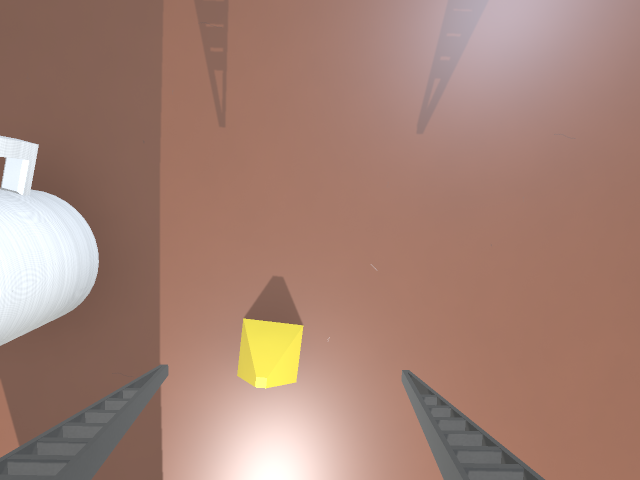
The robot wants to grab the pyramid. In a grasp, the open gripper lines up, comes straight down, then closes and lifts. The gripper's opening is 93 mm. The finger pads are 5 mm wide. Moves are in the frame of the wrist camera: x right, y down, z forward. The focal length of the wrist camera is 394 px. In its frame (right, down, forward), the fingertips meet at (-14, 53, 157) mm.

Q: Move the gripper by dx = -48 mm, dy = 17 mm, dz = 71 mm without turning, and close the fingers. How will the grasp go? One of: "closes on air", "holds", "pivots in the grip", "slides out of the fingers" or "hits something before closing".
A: holds

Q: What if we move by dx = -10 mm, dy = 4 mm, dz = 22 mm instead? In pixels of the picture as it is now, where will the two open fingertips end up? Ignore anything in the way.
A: (164, 362) and (369, 367)

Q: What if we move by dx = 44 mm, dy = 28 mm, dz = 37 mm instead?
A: (287, 402) and (476, 406)

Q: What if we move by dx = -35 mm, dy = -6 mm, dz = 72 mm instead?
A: (155, 317) and (316, 322)

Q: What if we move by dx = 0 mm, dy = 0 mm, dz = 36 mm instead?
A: (196, 345) and (386, 350)

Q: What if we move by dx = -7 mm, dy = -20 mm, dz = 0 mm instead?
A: (150, 319) and (384, 325)

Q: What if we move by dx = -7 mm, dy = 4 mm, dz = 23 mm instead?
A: (172, 361) and (376, 366)

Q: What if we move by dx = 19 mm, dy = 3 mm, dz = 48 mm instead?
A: (240, 345) and (419, 349)

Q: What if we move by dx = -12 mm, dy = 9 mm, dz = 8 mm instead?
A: (147, 385) and (369, 390)
